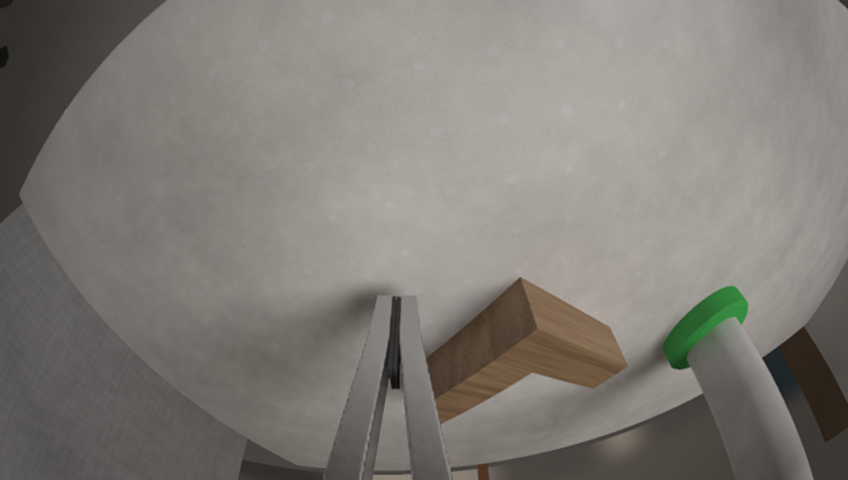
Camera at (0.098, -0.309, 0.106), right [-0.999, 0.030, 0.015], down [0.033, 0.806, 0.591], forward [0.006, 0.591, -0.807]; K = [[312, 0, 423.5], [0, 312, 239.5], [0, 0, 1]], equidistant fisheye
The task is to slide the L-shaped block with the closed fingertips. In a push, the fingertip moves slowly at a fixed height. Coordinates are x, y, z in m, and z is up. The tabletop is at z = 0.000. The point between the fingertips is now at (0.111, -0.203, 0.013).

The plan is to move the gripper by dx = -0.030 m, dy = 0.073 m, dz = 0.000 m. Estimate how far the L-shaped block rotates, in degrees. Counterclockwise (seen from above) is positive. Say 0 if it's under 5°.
27

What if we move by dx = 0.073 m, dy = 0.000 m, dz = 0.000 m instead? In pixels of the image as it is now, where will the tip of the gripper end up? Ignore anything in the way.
(254, 306)

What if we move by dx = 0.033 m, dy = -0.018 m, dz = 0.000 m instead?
(318, 280)
